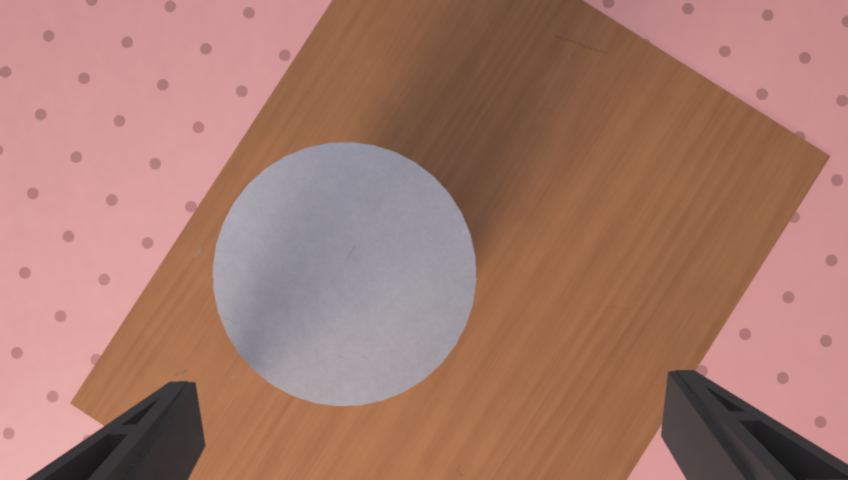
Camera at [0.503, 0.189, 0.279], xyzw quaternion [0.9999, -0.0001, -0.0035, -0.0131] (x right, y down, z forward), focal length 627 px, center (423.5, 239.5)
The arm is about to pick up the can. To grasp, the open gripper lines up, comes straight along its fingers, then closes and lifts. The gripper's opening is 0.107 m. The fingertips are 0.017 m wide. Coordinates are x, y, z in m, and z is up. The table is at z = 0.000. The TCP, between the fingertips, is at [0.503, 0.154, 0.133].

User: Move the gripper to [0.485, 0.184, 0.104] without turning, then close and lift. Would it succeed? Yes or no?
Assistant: Yes

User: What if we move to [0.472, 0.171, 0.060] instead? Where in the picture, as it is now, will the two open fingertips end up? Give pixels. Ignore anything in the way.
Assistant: [186, 313] and [493, 306]

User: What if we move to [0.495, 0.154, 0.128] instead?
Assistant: [173, 408] and [621, 399]

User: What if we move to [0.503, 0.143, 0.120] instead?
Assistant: [219, 444] and [644, 434]

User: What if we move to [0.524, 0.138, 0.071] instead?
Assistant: [329, 416] and [655, 409]

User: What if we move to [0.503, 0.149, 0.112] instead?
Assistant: [229, 412] and [634, 404]
